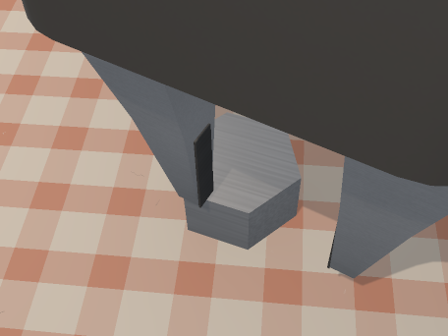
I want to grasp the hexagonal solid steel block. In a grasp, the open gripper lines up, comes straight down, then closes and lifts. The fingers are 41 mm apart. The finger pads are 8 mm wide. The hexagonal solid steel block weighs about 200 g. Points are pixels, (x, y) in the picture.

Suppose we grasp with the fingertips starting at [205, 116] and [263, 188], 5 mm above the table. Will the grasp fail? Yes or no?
Yes
